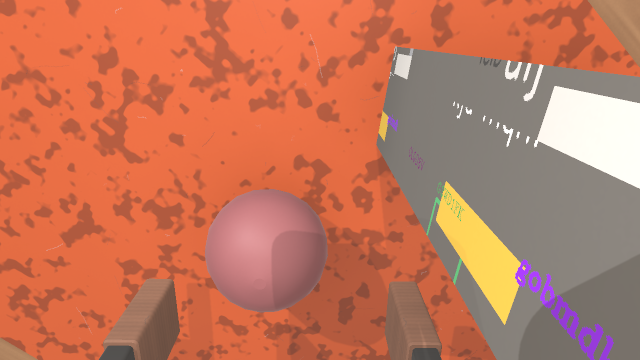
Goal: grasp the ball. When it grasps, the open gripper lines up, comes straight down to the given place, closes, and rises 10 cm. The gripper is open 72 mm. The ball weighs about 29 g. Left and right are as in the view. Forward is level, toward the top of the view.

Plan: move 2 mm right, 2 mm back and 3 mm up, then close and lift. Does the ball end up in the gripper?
No.
